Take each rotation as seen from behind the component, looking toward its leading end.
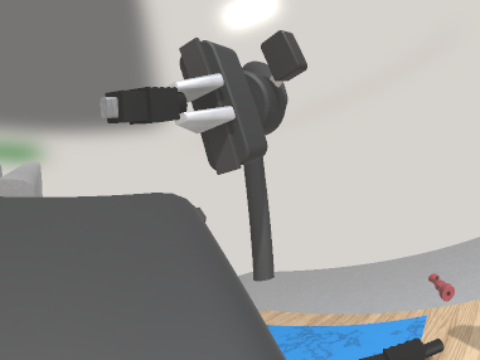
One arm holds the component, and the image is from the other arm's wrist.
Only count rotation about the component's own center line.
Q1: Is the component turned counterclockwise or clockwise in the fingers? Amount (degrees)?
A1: Counterclockwise, 17 degrees
